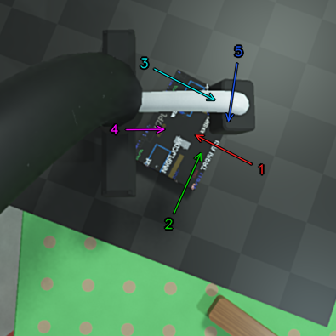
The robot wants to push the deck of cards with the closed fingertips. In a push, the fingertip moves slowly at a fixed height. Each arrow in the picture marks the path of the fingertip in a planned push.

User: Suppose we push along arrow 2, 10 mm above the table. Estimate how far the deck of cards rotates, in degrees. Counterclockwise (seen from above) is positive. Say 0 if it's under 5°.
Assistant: 24
